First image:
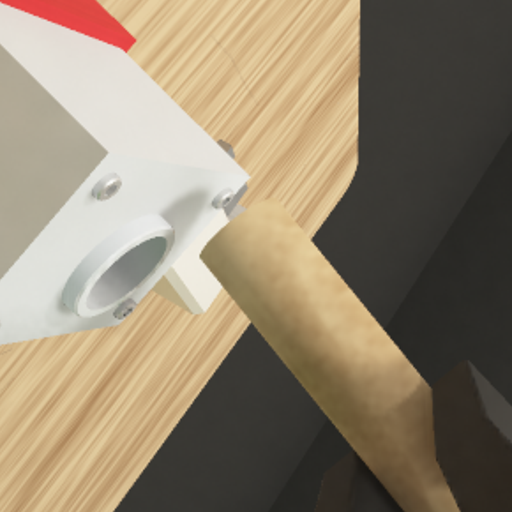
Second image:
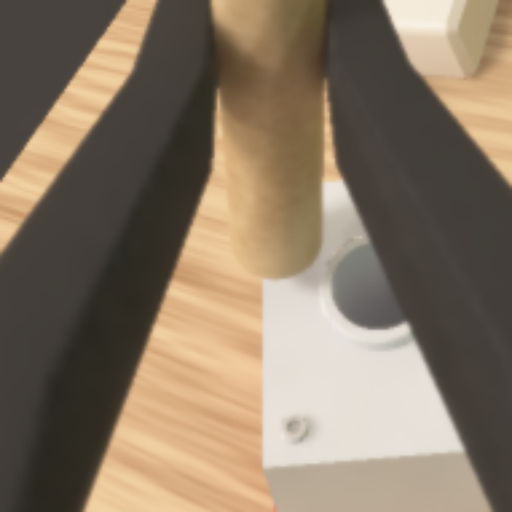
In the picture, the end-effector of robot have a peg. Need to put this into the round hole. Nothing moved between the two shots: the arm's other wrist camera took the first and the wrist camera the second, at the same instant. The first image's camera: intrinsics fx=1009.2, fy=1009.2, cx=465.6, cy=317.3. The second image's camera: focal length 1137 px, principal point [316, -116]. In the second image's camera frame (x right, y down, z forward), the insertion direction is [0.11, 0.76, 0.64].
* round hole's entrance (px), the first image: [127, 273]
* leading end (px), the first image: [239, 229]
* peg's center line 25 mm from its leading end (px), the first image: [330, 341]
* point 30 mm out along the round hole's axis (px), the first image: [251, 398]
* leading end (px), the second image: [276, 238]
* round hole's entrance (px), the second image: [378, 284]
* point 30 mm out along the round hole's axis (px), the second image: [365, 185]
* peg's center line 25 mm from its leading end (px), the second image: [273, 151]
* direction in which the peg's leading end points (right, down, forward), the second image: [0.00, 0.78, 0.63]
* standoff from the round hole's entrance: 7.3 mm
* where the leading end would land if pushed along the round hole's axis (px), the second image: [281, 260]
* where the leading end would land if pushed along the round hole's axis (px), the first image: [209, 199]
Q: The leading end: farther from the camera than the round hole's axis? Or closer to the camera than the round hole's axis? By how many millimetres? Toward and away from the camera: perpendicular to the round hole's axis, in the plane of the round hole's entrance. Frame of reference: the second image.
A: 8.8 mm farther
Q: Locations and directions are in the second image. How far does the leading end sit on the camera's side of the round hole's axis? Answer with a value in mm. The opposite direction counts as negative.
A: -8.8
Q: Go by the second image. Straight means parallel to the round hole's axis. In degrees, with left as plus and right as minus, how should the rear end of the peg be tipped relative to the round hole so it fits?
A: +7°
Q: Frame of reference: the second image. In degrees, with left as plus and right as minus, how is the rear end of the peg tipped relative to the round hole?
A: -7°
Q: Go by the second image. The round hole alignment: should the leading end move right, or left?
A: right
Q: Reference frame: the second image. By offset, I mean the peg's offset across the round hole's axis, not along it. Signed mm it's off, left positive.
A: 16.5 mm
